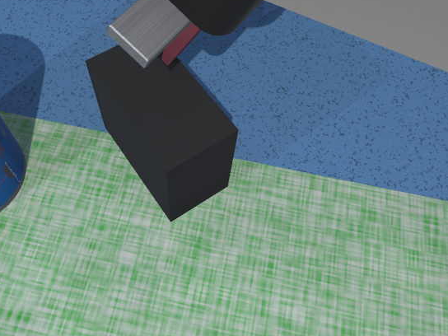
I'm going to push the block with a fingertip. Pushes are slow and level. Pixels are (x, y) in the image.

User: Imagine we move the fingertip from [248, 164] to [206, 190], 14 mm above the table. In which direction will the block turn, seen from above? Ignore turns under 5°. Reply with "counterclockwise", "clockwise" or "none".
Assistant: clockwise
